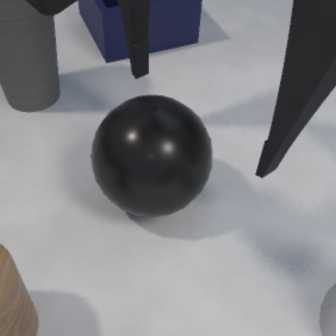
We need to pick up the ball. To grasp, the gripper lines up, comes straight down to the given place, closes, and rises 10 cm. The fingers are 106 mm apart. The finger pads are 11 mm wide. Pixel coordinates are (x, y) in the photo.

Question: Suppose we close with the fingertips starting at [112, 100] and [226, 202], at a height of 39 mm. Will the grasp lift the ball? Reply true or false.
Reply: true
